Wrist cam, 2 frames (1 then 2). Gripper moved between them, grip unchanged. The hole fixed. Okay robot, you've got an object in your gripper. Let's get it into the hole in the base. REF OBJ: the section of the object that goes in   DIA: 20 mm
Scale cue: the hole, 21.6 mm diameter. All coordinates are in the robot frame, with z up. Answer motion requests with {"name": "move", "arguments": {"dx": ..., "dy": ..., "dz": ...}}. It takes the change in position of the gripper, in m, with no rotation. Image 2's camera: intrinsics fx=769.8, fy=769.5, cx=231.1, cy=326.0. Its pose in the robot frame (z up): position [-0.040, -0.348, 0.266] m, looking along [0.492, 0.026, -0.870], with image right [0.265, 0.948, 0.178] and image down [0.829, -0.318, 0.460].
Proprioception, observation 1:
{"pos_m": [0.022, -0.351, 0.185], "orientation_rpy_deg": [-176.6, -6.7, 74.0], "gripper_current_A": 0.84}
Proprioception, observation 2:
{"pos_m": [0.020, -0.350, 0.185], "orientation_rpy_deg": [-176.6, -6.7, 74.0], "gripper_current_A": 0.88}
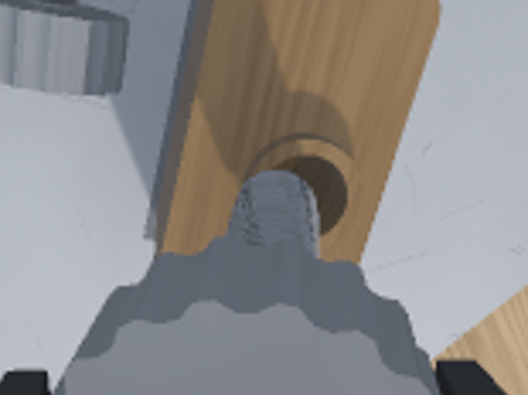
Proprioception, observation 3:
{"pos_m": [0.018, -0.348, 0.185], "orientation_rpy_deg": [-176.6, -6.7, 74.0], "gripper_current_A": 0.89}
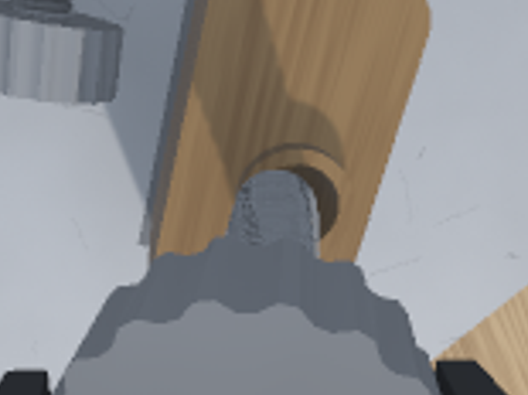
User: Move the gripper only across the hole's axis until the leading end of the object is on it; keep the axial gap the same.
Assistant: {"name": "move", "arguments": {"dx": 0.002, "dy": 0.005, "dz": 0.001}}
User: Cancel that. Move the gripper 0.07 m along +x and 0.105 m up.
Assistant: {"name": "move", "arguments": {"dx": 0.070, "dy": 0.000, "dz": 0.105}}
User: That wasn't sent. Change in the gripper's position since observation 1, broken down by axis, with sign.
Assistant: [-0.004, 0.003, 0.000]
